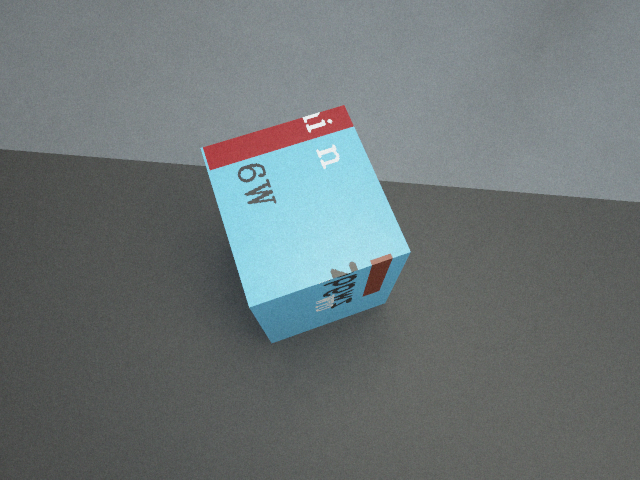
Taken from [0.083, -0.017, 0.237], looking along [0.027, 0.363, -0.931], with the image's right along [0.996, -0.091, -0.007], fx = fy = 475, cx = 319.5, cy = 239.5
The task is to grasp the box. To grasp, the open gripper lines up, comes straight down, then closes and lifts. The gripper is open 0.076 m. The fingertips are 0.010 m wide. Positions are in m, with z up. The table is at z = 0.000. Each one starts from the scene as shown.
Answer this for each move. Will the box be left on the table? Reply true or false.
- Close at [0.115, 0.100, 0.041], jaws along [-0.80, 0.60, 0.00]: true
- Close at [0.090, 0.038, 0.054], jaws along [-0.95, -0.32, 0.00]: false
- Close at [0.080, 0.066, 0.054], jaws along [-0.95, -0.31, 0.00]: false
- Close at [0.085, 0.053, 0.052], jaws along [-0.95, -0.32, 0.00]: false
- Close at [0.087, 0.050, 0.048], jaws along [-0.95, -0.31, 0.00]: false
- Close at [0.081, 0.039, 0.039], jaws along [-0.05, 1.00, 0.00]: true
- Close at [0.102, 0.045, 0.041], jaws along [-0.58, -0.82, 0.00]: true
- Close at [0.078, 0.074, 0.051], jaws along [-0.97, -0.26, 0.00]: false
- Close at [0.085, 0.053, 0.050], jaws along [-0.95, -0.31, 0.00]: false
